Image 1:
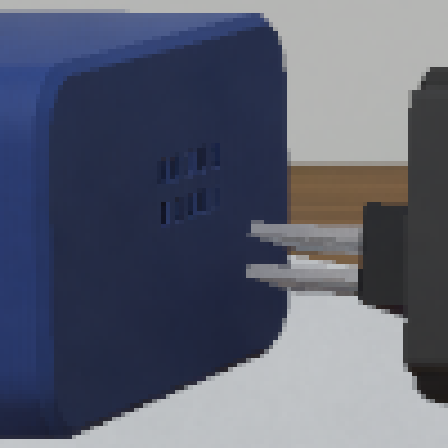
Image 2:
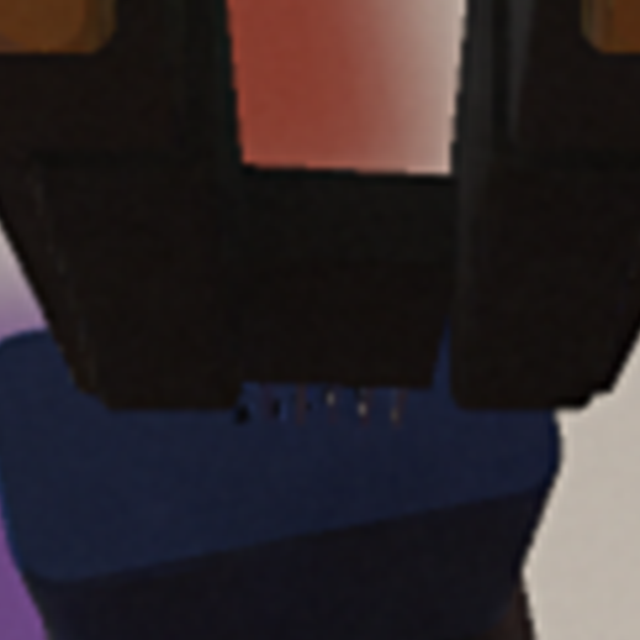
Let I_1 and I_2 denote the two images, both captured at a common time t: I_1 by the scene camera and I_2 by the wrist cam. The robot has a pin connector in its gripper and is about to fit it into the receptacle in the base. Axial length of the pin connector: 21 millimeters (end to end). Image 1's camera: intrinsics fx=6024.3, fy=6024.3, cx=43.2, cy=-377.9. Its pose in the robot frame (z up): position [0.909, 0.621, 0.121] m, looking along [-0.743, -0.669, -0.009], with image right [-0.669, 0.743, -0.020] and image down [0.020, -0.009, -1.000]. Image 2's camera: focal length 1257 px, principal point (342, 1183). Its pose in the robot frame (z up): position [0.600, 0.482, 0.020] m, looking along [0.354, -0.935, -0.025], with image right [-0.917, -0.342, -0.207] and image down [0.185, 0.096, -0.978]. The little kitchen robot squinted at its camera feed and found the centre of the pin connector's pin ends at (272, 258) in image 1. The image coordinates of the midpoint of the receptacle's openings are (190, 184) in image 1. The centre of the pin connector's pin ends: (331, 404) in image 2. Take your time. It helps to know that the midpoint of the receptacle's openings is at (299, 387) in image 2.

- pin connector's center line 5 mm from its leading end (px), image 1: (351, 261)
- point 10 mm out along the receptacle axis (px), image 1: (346, 186)
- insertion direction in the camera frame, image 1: [-0.94, 0.02, 0.34]
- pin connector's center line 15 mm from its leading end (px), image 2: (344, 275)
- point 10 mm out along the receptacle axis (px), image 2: (299, 305)
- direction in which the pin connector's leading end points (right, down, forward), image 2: [-0.07, -0.04, 1.00]
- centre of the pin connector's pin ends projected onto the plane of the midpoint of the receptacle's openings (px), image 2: (330, 438)
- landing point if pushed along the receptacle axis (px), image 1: (200, 256)

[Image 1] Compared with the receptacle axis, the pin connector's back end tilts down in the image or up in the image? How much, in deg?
1 degree down

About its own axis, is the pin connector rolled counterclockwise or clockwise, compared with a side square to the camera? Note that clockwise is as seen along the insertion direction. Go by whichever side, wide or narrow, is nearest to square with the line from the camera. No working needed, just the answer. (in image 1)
clockwise

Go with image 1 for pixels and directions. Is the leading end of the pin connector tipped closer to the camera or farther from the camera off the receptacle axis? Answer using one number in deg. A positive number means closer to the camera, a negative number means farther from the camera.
2

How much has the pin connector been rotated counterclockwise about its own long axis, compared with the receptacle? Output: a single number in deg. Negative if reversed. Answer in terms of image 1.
-12

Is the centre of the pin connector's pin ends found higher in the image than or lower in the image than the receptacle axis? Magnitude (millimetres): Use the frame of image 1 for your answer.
4 mm lower

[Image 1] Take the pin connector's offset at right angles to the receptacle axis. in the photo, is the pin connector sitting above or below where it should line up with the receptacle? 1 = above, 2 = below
2

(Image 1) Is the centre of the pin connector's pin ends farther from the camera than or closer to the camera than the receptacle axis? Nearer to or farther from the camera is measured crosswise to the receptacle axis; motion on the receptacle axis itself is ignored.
farther
